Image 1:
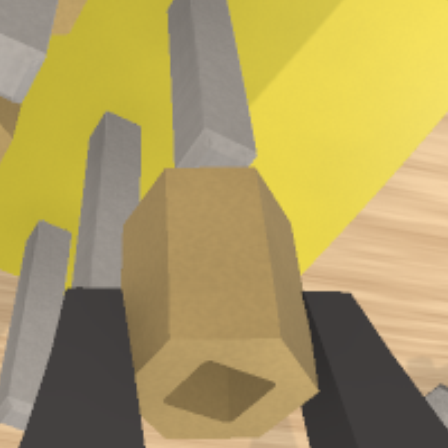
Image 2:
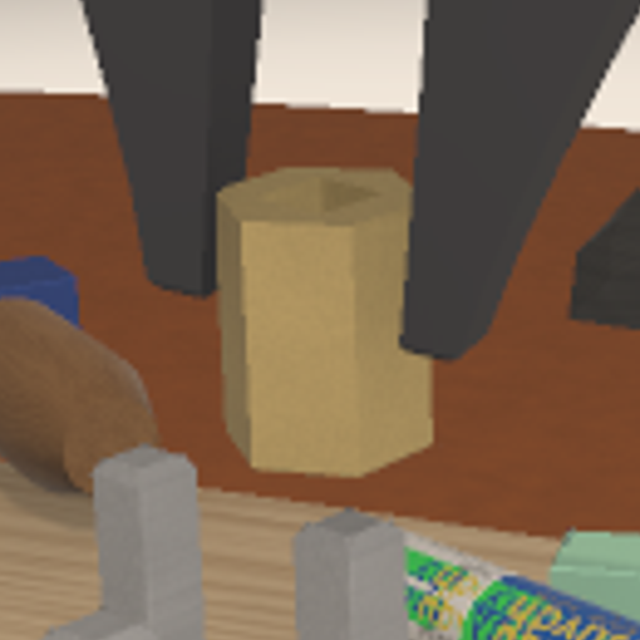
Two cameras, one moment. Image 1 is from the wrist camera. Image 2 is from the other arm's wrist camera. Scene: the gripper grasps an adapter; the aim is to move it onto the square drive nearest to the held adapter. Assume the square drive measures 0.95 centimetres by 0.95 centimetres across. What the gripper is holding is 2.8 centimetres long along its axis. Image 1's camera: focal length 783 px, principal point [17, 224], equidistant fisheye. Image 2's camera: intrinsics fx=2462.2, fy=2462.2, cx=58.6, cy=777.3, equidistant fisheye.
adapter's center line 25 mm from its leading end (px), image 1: [217, 370]
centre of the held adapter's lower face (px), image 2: [328, 438]
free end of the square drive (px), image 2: [349, 522]
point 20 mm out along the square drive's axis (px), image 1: [224, 263]
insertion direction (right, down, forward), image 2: [0.07, 0.89, 0.45]
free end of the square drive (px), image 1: [216, 170]
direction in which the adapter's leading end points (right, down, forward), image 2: [0.08, 0.86, 0.50]
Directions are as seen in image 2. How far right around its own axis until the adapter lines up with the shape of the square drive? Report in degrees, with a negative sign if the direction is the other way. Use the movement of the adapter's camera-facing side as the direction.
0
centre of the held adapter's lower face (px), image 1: [207, 222]
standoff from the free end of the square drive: 10.4 mm
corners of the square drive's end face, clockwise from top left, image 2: [300, 524], [347, 504], [397, 520], [350, 540]
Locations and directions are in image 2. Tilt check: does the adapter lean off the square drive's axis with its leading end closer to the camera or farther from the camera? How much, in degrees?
farther, 3°
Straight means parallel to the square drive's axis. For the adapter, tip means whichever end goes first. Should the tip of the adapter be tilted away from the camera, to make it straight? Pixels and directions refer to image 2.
No
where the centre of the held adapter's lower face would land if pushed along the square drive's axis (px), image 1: [204, 177]
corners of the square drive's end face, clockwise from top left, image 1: [207, 140], [252, 162], [224, 198], [180, 178]
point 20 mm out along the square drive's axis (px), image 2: [343, 353]
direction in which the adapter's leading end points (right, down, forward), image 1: [0.12, -0.69, 0.71]
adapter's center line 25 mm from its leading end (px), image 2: [320, 224]
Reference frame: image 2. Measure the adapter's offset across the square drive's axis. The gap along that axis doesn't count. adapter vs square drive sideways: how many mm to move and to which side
2.1 mm, right
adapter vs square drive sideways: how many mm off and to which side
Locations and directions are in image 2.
2.1 mm, left
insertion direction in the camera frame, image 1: [0.14, -0.66, 0.74]
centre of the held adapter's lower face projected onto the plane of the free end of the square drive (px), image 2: [331, 525]
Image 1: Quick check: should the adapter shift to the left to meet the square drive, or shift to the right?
It should shift to the right.
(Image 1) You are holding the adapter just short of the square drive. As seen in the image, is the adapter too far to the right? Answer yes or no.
No
